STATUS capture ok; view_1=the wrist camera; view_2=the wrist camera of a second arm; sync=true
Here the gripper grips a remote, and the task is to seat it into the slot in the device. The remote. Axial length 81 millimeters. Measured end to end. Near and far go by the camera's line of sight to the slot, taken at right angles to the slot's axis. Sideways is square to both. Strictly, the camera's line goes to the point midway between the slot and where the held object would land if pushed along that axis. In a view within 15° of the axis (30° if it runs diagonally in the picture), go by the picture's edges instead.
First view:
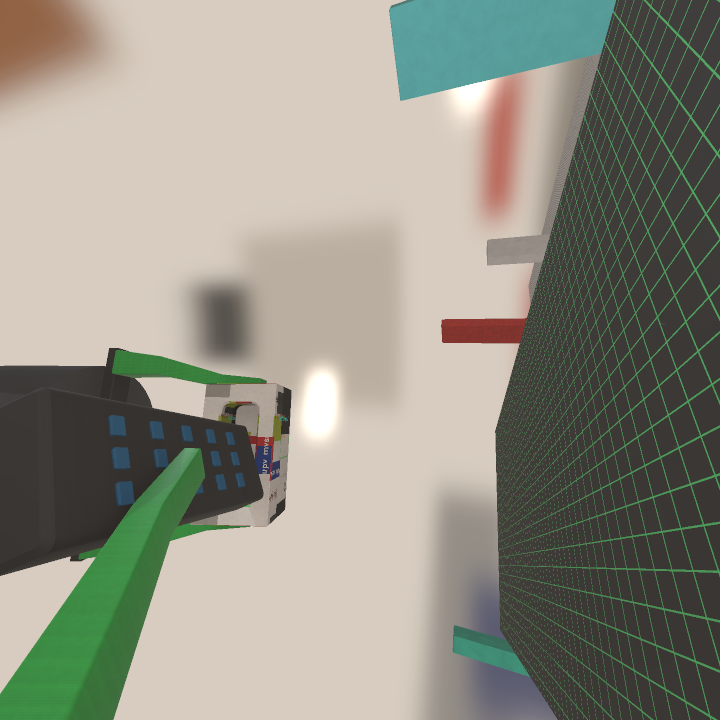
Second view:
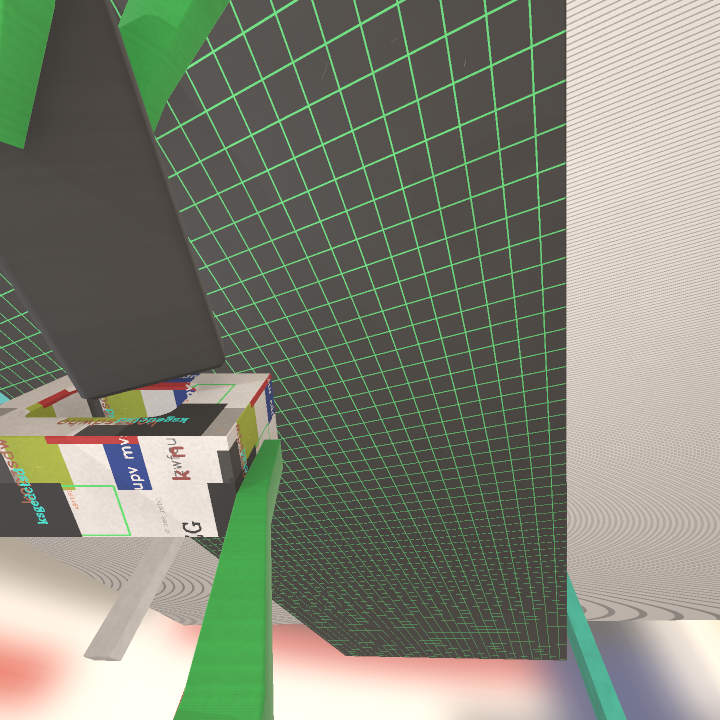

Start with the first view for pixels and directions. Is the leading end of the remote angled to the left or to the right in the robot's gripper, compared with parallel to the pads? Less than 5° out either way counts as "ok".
right
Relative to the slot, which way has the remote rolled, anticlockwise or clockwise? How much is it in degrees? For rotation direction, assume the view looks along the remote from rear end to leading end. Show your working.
Across its leading end, its midline runs from (232, 433) to (249, 500)
Matched to the slot, that would run from (245, 431) to (236, 503)
So it's rolled about 23° anticlockwise
Answer: anticlockwise, 23°
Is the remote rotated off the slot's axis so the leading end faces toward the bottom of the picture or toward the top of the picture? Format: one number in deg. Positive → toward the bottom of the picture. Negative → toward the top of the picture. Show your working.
Leading end at (240, 466)
50 mm back along its center line: (144, 469)
If it were straight, that would be at (163, 489)
The difference has a component of 22.8 px toward the top of the picture
At about 3.8 px/mm, that's 22.8 / 3.8 = 6.0 mm
Its rear end leans asin(6.0 / 50) = 7° that way, so its leading end points toward the bottom of the picture
Answer: 7
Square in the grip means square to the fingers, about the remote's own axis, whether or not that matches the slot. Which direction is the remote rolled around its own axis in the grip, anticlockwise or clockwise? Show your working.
Across its leading end, its midline runs from (232, 433) to (249, 500)
Square in the fingers, that would run from (244, 431) to (236, 503)
So it's rolled about 23° anticlockwise
Answer: anticlockwise
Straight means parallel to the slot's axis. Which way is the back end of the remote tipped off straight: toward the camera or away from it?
The back end is tipped away from the camera.
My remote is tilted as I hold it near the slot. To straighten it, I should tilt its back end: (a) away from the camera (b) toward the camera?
b
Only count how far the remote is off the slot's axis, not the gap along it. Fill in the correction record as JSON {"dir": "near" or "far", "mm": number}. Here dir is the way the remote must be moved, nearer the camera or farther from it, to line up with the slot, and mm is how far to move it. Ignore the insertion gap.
{"dir": "far", "mm": 2.9}
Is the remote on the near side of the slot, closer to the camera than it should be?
Yes
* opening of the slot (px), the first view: (236, 441)
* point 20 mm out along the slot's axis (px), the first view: (214, 443)
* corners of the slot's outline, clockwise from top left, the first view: (221, 403), (258, 403), (252, 482), (214, 481)
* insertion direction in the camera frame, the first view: [0.04, 0.21, 0.98]
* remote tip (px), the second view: (163, 372)
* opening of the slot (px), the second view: (117, 398)
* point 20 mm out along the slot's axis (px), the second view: (93, 321)
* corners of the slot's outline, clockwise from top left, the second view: (15, 415), (78, 384), (200, 384), (164, 415)
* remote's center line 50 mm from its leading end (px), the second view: (60, 146)
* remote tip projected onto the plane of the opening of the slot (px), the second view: (167, 389)
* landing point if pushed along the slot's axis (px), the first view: (245, 464)
